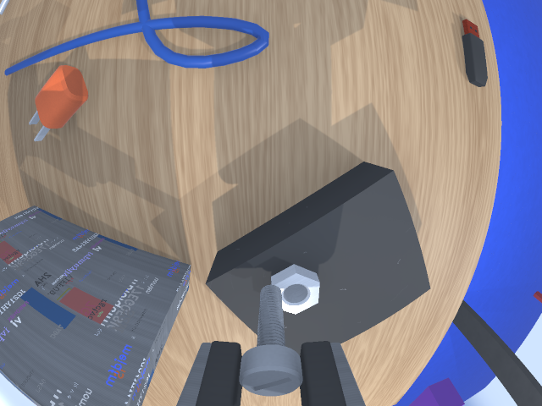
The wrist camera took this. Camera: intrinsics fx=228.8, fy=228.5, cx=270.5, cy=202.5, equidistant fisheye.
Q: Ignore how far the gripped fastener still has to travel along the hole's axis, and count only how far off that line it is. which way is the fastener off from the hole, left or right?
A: left
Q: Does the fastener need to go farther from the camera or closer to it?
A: Farther from the camera, by 4.2 mm.
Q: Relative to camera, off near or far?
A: Near
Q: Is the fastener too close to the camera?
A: Yes.
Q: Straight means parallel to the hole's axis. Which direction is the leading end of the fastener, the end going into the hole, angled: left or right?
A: right
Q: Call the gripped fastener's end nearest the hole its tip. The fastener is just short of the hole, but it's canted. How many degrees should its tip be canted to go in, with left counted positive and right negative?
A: +2°
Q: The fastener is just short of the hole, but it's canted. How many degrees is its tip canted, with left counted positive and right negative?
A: -2°
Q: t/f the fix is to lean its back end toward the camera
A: false
